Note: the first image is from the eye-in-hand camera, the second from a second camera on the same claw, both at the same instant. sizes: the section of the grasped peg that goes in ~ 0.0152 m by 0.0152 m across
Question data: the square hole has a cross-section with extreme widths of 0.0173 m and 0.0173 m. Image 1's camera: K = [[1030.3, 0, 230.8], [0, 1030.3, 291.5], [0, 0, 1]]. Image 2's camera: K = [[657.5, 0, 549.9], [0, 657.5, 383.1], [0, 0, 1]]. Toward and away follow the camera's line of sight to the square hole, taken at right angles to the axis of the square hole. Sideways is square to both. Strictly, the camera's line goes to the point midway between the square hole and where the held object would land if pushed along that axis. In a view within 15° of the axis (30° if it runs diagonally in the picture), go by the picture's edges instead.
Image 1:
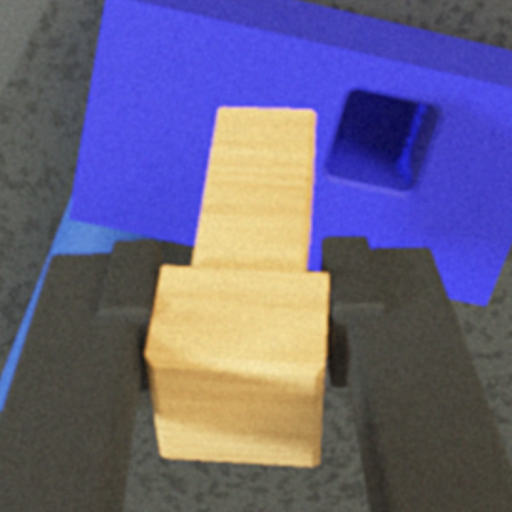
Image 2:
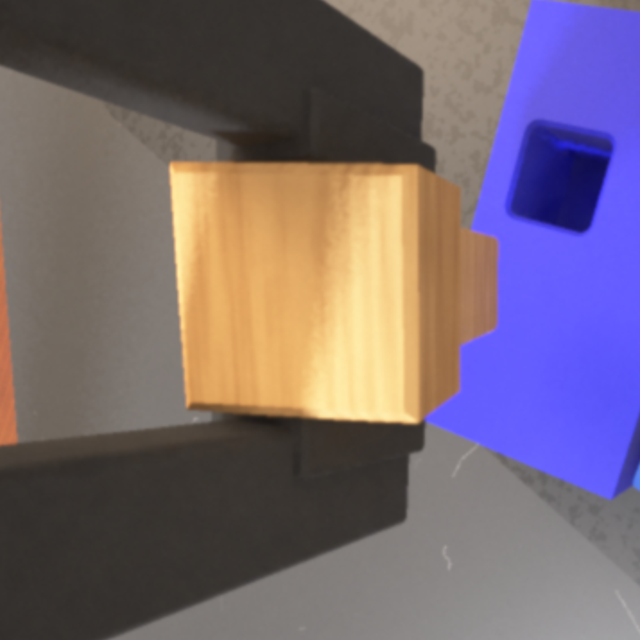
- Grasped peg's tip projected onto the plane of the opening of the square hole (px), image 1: (263, 101)
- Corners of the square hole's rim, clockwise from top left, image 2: (531, 121), (614, 139), (586, 234), (506, 212)
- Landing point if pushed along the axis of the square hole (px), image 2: (511, 293)
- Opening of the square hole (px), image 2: (558, 177)
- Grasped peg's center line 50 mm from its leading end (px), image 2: (308, 293)
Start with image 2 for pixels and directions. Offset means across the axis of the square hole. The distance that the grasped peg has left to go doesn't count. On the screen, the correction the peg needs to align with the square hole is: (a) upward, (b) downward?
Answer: (a) upward
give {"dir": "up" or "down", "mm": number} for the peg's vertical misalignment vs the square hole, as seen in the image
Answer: {"dir": "down", "mm": 23.2}
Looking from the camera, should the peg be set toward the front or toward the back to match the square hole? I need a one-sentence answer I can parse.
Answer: It should be set toward the front.
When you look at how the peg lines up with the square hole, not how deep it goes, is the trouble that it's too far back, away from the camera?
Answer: Yes
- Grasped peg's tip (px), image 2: (452, 282)
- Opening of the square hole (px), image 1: (382, 143)
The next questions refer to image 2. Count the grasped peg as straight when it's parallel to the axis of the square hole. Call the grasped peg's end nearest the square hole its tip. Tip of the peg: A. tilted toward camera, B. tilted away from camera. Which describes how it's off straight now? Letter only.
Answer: B
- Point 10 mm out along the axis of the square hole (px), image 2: (536, 163)
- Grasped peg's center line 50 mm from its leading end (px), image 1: (238, 398)
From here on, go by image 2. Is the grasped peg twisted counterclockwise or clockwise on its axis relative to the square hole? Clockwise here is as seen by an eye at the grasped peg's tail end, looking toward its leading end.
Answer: Counterclockwise
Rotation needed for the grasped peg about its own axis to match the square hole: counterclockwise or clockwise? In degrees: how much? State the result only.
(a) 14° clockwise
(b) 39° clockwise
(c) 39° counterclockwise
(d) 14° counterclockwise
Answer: a
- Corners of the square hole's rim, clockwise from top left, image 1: (350, 88), (443, 109), (412, 195), (323, 176)
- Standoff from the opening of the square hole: 21.5 mm
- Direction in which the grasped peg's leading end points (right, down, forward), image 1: [0.10, -0.73, 0.67]
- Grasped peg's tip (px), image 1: (267, 147)
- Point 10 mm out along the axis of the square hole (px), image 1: (389, 165)
